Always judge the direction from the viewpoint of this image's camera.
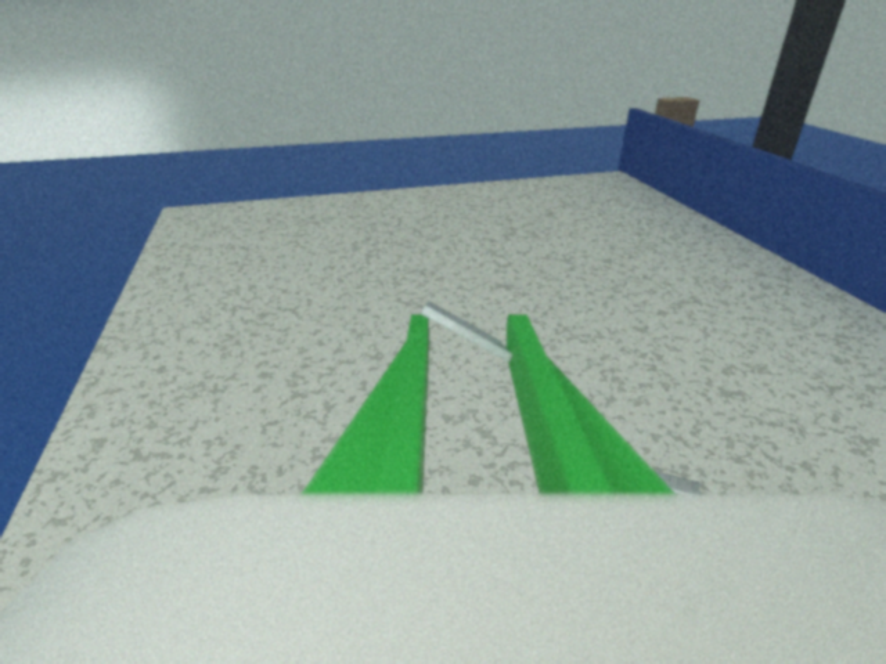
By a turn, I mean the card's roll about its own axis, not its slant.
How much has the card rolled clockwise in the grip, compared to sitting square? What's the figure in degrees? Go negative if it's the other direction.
+29.2
